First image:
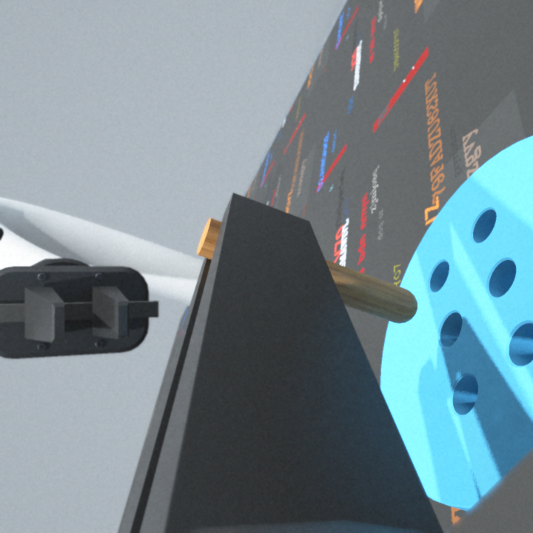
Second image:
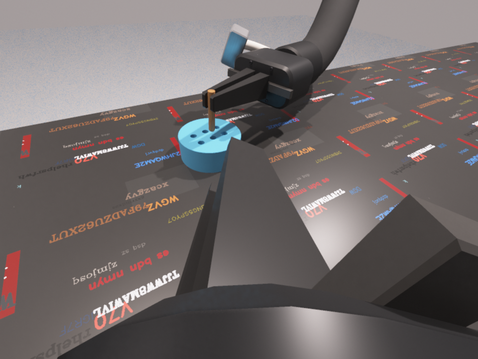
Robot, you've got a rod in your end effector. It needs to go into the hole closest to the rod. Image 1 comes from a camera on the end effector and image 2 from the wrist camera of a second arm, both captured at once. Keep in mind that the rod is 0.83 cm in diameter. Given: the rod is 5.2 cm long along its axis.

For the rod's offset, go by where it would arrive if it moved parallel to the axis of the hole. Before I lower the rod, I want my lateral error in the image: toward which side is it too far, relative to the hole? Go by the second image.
The left.

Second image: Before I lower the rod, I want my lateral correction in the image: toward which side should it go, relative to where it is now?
The right.
